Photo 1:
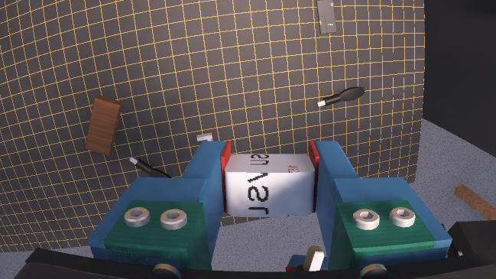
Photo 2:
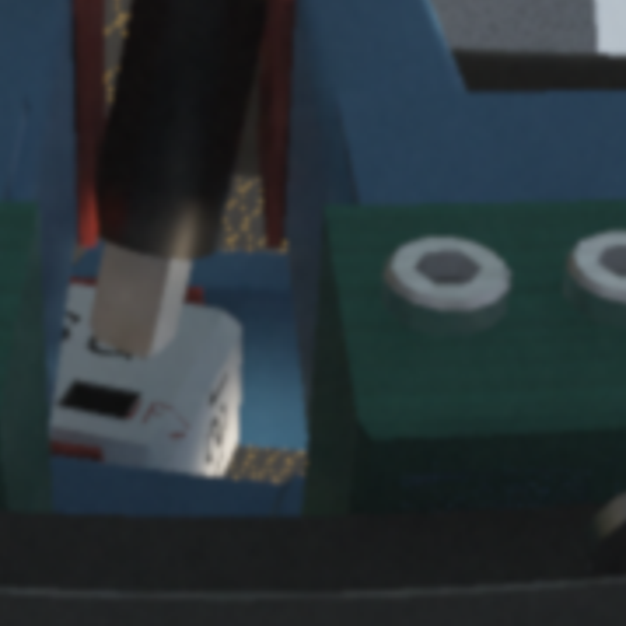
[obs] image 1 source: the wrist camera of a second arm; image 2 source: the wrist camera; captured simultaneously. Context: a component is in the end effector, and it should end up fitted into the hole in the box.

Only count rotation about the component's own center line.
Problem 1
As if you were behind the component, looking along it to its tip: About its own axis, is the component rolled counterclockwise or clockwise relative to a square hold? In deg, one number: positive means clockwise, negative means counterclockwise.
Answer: 27
